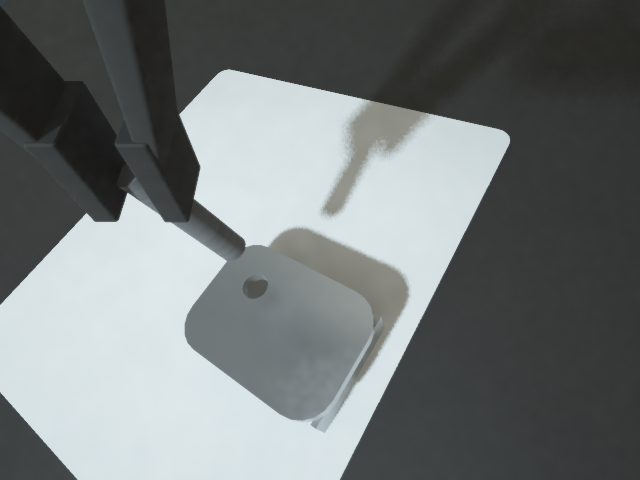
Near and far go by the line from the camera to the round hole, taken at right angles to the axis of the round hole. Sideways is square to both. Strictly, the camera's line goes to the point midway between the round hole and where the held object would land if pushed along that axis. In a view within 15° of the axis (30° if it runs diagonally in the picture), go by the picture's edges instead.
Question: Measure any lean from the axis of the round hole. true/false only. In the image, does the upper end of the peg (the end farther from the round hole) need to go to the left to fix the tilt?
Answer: false
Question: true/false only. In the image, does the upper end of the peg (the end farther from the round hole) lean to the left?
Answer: true
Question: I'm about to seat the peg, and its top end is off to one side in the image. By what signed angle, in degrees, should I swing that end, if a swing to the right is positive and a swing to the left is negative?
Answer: 9°
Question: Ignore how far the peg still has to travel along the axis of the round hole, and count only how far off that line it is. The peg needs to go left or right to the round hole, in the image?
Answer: Left
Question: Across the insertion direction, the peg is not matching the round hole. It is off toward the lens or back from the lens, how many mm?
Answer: Back from the lens, 4.4 mm.
